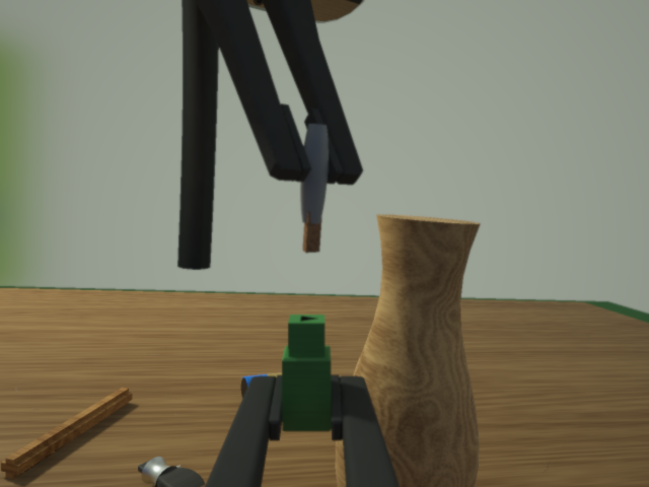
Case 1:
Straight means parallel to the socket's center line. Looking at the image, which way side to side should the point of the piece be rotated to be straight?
Right
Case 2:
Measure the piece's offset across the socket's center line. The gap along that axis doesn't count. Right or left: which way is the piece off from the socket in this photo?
It's off to the right.
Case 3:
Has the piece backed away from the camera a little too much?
Yes
